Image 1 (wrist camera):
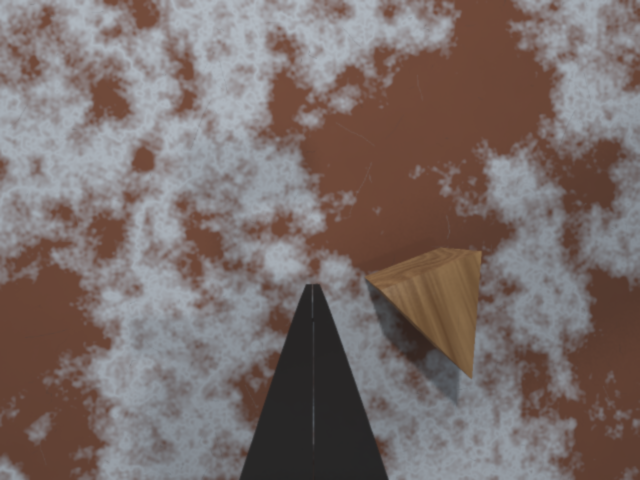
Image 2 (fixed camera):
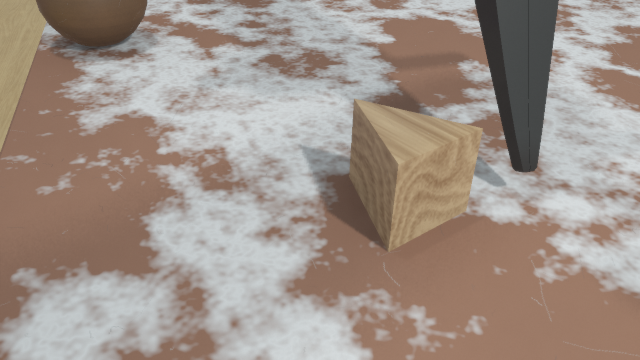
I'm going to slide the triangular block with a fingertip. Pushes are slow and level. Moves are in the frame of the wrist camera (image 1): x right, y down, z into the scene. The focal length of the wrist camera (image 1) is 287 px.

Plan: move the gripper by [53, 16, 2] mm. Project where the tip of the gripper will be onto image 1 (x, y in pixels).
[425, 321]

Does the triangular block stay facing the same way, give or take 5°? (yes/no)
no

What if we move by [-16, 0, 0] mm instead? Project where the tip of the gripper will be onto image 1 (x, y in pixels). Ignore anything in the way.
[279, 287]
